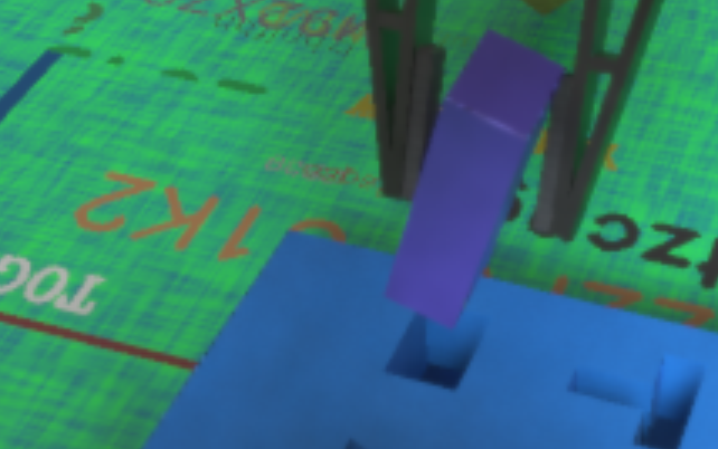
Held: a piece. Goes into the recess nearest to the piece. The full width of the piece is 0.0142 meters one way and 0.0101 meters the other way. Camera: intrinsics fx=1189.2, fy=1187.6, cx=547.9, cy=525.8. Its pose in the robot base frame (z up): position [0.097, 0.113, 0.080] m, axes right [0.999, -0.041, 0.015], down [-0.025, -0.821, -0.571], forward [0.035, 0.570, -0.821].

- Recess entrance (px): [438, 344]
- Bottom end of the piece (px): [437, 279]
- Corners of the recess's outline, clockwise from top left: [422, 299], [492, 317], [455, 391], [382, 372]
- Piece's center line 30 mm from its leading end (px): [497, 111]
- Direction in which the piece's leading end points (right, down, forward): [-0.31, 0.47, 0.83]
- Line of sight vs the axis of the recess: 44°
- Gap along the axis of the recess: 11.2 mm
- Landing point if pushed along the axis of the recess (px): [442, 336]
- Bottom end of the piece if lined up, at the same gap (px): [433, 286]
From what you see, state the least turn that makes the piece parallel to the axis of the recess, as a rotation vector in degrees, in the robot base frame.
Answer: [-6, -17, 0]
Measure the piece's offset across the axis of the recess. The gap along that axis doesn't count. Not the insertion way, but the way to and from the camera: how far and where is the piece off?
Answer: 1.4 mm too far from the camera
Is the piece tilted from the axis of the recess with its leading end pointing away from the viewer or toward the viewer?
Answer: Away
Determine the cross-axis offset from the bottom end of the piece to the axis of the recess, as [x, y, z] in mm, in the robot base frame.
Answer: [-0.5, -1.4, 0.0]
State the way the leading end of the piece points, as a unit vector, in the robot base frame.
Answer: [-0.29, 0.10, -0.95]
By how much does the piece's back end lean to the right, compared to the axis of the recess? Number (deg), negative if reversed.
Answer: 16
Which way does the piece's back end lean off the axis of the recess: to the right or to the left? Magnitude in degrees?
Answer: Right, 16°
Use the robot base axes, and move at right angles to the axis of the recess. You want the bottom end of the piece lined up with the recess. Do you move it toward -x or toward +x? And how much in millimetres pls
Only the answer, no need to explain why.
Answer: -x, 0.5 mm
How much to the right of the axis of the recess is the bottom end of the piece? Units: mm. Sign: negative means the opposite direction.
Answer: 0.6
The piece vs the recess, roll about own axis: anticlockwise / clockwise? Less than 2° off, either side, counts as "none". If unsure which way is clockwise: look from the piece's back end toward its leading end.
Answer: none
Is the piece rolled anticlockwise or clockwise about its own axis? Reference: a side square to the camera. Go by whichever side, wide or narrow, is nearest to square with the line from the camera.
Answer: Clockwise
